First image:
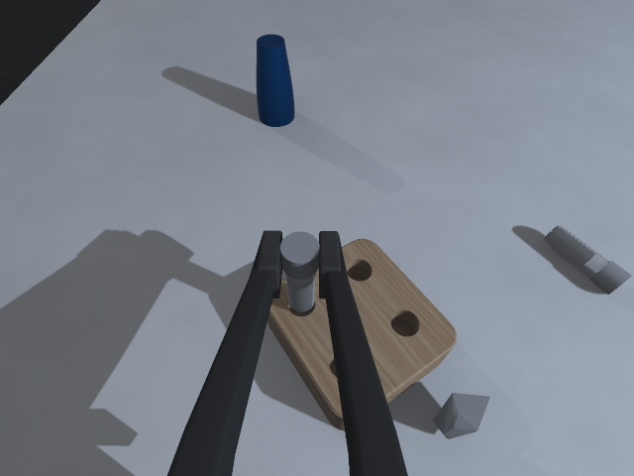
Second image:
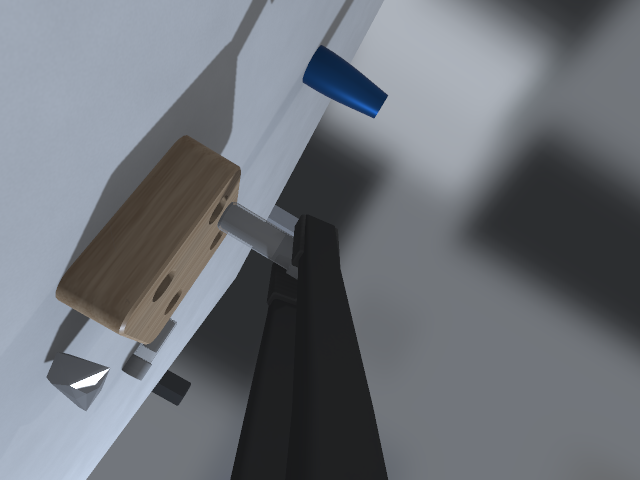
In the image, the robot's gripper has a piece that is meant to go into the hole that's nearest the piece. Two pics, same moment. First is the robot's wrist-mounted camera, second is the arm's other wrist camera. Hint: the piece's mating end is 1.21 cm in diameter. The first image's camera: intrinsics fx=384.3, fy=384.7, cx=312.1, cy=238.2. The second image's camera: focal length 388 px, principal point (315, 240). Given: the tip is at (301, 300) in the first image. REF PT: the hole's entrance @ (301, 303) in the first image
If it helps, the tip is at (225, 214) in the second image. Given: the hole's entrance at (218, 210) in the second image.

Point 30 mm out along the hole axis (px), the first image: (300, 268)
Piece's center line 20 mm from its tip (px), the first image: (300, 278)
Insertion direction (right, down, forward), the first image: [0.00, 0.60, 0.80]
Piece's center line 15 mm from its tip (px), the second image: (259, 234)
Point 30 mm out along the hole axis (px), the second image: (286, 250)
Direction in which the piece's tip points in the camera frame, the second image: [-0.85, -0.52, -0.06]
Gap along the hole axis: 3.0 mm
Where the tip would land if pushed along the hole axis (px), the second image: (218, 210)
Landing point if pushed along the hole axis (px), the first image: (301, 303)
